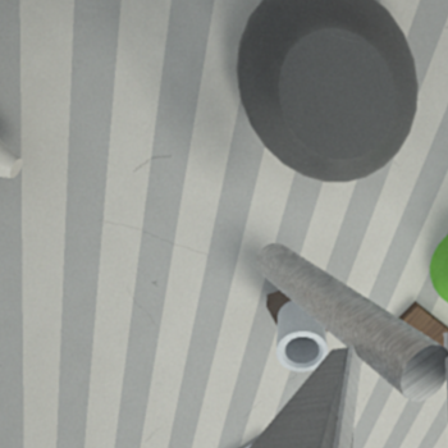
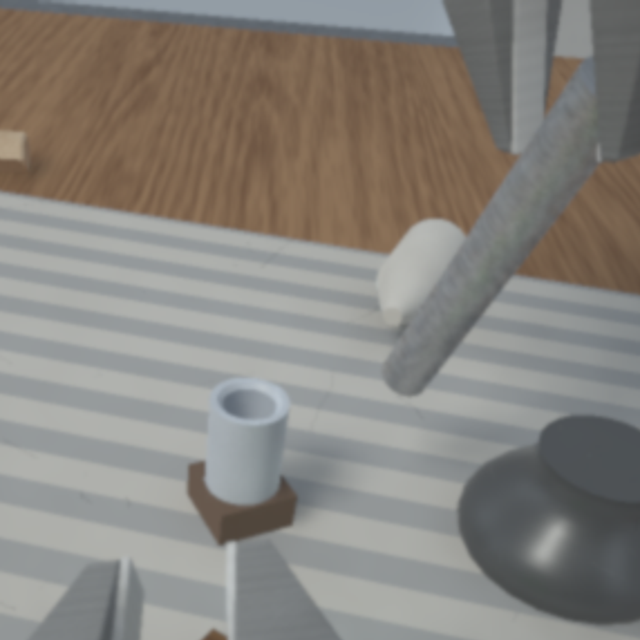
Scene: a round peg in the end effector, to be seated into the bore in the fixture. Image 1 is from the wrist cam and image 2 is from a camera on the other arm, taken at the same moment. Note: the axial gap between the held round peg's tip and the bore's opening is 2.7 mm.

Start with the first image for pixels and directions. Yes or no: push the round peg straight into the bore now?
No. Tilt the round peg's rear end 21 deg left and 9 deg away from the camera, pivoting on its tip. Shift the round peg 10.0 mm right and 41.9 mm away from the camera. Then guide it straight in.
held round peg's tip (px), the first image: [275, 261]
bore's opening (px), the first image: [302, 352]
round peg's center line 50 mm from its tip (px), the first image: [340, 310]
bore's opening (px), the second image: [249, 400]
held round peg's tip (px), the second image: [404, 375]
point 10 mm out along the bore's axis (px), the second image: [253, 367]
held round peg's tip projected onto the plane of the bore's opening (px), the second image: [402, 384]
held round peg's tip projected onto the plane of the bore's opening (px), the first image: [275, 258]

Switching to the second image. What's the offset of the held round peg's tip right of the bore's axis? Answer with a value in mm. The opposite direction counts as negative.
38.9

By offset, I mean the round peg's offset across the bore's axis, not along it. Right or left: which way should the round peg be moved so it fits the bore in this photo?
left
